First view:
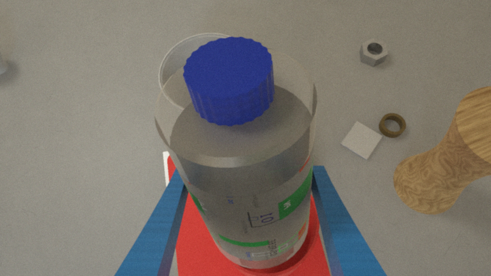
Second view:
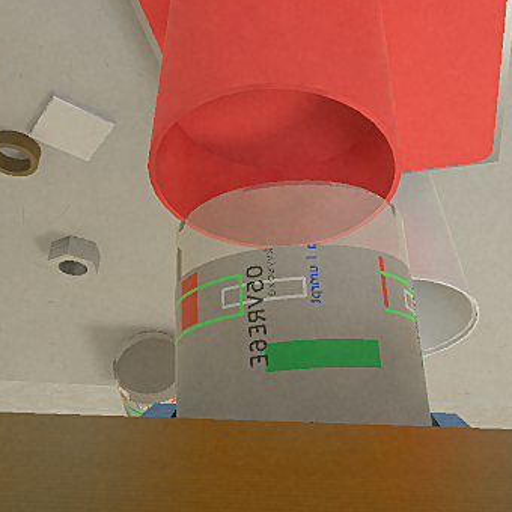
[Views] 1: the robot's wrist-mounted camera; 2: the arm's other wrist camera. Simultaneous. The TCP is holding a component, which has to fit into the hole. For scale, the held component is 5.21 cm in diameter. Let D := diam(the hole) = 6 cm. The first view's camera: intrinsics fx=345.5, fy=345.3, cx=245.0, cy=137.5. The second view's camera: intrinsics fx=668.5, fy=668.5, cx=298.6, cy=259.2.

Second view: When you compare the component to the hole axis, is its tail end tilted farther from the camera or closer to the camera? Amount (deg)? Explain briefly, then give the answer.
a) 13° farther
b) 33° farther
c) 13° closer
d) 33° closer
If it were straight, the component would be seen about 54° from end-on
It's seen about 67° from end-on
Its tail end leans 67 - 54 = 13° farther from the camera, so its leading end points closer to the camera
So: a
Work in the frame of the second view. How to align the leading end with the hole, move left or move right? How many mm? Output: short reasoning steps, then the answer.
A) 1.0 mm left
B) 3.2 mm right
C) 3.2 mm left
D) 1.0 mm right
Leading end at [289, 228], hole at [275, 179]
Gap along the axis ≈ 18.5 mm
Pushed straight in, it lands at [288, 167]
Its miss has a component of 12.8 px right
Scale that way ≈ 4.02 px/mm
Offset = 12.8 / 4.02 = 3.2 mm
So: C
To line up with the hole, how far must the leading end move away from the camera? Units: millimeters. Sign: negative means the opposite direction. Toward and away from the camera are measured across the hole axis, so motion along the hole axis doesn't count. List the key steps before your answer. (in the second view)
Leading end at [289, 228], hole at [275, 179]
Gap along the axis ≈ 18.5 mm
Pushed straight in, it lands at [288, 167]
Its miss has a component of 11.4 px closer to the camera
Scale that way ≈ 2.62 px/mm
Offset = 11.4 / 2.62 = 4.4 mm
So: 4.4
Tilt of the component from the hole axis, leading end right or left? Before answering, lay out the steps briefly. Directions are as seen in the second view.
Leading end at [289, 228]
30 mm back along its center line: [298, 356]
If it were straight, that would be at [290, 346]
The difference has a component of 8.6 px right
At about 4.73 px/mm, that's 8.6 / 4.73 = 1.8 mm
Its tail end leans asin(1.8 / 30) = 3° that way, so its leading end points left
So: left
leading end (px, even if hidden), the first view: [259, 220]
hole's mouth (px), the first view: [265, 219]
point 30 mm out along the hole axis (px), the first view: [265, 207]
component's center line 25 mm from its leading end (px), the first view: [254, 199]
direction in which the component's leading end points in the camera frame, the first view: [0.12, 0.60, 0.79]
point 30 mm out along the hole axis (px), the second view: [275, 281]
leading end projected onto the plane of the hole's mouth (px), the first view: [260, 226]
